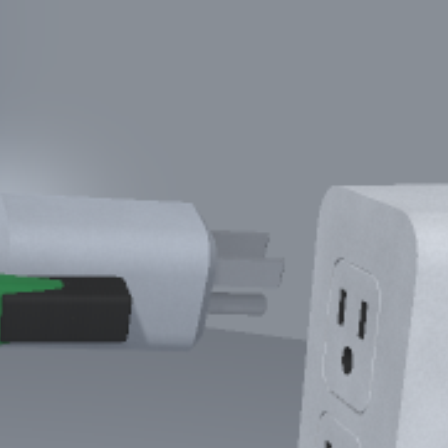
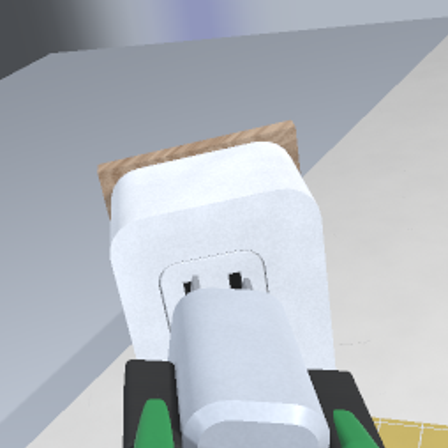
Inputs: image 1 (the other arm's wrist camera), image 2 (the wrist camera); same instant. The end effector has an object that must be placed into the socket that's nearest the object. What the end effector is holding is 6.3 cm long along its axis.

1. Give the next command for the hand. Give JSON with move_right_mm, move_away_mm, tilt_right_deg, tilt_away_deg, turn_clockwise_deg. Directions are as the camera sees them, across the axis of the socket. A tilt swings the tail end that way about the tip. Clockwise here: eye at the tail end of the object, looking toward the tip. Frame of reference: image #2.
{"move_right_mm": 0.0, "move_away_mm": 12.9, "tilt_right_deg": 0, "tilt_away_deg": 3, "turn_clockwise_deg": -16}
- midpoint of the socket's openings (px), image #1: [349, 335]
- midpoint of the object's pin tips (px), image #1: [269, 281]
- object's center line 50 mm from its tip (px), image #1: [49, 272]
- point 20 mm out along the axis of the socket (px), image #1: [267, 338]
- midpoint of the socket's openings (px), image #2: [216, 304]
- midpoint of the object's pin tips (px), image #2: [216, 305]
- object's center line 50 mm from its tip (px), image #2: [242, 428]
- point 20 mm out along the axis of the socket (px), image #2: [225, 344]
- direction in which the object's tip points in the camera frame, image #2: [0.09, -0.48, 0.87]
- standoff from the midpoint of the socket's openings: 20.6 mm
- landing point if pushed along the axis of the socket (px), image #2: [208, 266]
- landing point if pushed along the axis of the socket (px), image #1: [355, 279]
